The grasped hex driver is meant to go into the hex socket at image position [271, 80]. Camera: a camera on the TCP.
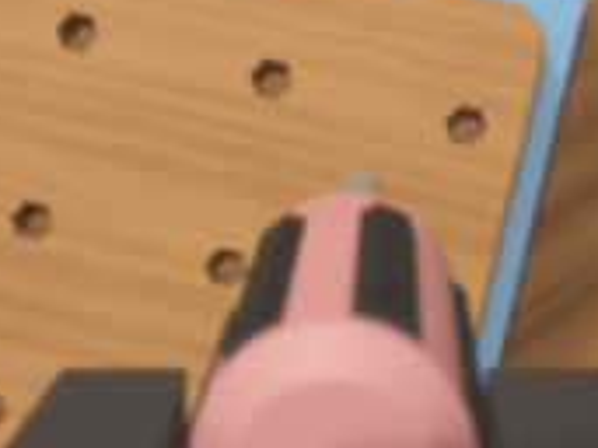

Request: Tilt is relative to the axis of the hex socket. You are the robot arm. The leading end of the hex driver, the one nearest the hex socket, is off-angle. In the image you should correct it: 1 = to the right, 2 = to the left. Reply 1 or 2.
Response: 2

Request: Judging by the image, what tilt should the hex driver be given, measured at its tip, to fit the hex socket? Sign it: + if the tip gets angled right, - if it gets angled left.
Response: -2°

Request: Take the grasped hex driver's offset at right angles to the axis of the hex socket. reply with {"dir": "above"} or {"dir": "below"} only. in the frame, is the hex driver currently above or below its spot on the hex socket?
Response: {"dir": "below"}

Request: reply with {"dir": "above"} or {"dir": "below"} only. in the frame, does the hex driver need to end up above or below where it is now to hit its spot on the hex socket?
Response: {"dir": "above"}

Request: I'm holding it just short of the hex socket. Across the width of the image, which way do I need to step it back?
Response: To the left.

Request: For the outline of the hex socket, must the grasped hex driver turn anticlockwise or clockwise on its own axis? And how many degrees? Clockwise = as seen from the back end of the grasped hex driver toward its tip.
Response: 13 degrees clockwise

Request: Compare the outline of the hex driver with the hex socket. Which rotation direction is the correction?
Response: Clockwise
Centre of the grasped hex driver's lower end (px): (361, 189)
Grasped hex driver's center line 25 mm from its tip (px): (356, 237)

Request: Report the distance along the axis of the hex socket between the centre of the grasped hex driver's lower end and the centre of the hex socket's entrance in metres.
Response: Can't tell exactly when looking along the axis: roughly 0.0100 to 0.0330 m. A look from the side would help.
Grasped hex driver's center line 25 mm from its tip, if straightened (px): (364, 239)
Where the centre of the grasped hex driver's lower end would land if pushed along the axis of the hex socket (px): (358, 156)
